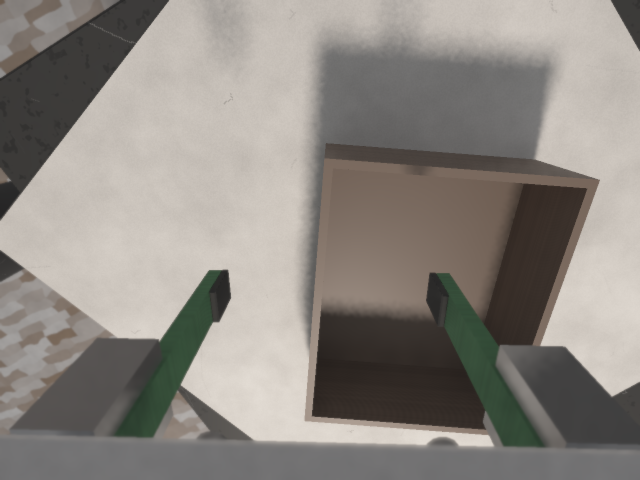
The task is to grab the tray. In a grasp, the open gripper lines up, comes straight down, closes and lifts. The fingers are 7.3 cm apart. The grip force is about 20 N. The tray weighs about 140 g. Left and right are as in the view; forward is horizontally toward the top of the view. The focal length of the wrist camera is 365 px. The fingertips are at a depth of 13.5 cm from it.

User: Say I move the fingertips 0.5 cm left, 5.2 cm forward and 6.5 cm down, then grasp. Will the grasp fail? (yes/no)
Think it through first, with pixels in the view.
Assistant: Open fingertips: (243, 125) and (394, 126)
Their height above the table: 2.5 cm
Way in: clear.
Between the pads: nothing. They close 0.5 cm to the side of it.
Answer: yes
